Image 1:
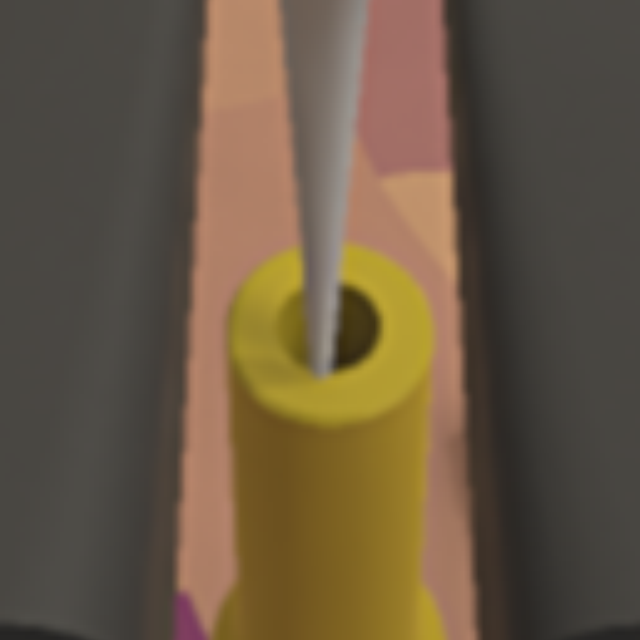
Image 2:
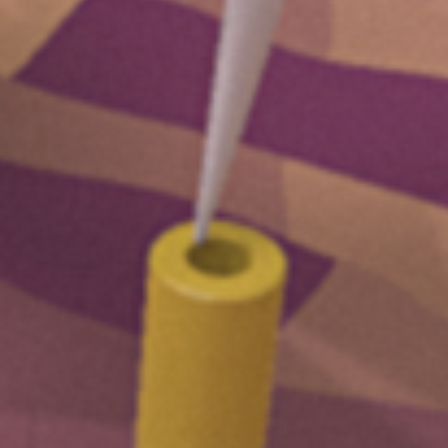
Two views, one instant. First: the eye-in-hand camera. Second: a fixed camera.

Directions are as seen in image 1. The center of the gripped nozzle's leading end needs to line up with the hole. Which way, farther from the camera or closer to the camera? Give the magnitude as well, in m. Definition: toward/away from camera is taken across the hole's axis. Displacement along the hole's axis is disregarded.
0.004 m farther
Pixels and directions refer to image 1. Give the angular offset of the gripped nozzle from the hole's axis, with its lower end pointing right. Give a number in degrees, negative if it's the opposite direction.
0
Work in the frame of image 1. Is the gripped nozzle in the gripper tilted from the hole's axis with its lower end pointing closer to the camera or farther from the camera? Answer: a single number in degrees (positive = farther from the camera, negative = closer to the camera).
-9
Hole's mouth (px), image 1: (329, 325)
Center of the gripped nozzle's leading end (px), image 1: (320, 370)
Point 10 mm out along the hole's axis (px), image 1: (329, 229)
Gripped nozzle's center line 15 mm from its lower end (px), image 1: (321, 194)
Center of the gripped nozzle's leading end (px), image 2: (199, 238)
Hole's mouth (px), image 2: (218, 257)
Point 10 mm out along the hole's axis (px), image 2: (226, 176)
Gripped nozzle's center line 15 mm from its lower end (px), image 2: (225, 125)
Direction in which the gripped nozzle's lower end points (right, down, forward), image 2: [-0.14, 0.70, 0.70]
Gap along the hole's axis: 0.000 m
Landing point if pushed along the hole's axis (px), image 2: (199, 239)
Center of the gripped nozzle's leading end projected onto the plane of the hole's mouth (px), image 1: (320, 373)
